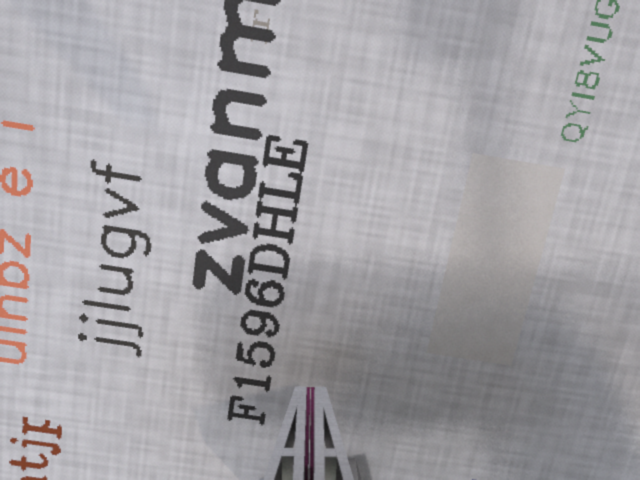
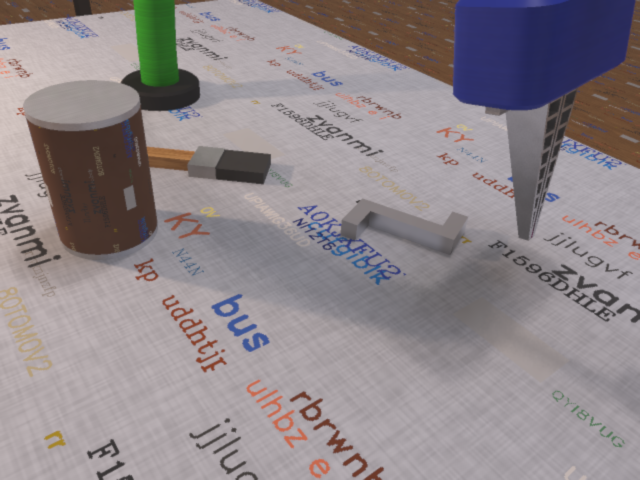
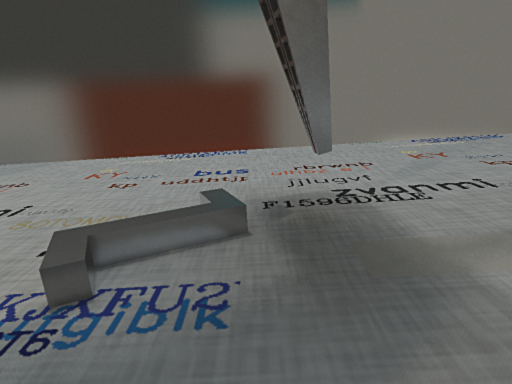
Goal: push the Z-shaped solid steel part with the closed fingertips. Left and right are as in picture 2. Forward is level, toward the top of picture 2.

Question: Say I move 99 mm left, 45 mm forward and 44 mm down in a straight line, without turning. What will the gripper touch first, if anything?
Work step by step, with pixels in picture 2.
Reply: Path of the gripper's tip: (526, 237) to (379, 242)
Height above the table: 36 mm to -9 mm
After 52 mm, a finger hits the Z-shaped solid steel part at (452, 237).
Answer: The Z-shaped solid steel part
